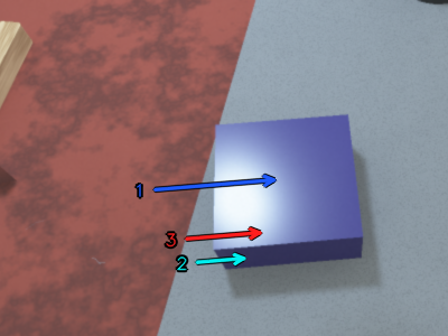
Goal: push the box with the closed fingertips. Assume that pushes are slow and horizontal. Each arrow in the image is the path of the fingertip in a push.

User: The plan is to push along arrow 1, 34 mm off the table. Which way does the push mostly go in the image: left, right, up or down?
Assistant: right

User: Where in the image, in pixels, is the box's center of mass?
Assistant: [287, 190]

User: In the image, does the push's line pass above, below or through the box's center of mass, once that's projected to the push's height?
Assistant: Through it

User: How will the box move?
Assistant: It slides along with almost no turn.
